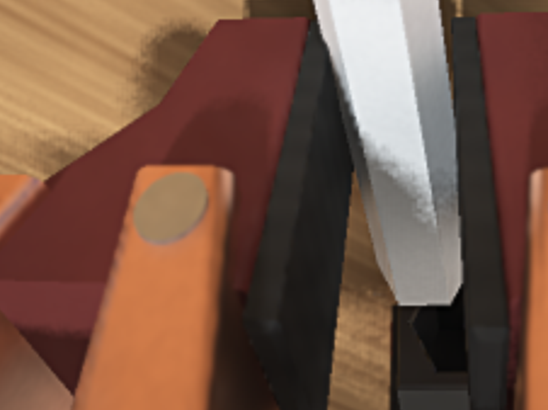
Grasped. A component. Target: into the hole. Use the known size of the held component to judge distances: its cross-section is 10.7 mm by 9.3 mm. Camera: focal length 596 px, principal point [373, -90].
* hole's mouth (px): [459, 322]
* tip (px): [424, 262]
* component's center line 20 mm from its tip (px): [400, 131]
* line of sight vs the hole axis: 25°
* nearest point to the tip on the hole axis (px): [456, 277]
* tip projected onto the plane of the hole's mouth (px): [429, 306]
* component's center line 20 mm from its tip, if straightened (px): [411, 143]
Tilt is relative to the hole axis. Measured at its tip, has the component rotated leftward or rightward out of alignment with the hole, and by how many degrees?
Rightward, 3°
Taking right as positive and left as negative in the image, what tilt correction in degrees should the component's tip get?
-3°
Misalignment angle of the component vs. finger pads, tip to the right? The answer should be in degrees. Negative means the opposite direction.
4
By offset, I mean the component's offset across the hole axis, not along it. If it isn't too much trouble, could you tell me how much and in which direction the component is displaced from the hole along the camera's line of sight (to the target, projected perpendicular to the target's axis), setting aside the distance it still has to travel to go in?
1.9 mm away from the camera
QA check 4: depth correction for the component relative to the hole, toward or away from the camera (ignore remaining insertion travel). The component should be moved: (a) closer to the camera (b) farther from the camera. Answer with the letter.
a
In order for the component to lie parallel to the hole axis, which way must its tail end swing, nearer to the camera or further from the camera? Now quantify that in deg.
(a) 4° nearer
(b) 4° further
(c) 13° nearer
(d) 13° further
a
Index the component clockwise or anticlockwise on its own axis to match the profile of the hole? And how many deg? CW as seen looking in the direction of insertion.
anticlockwise, 1°
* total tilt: 5°
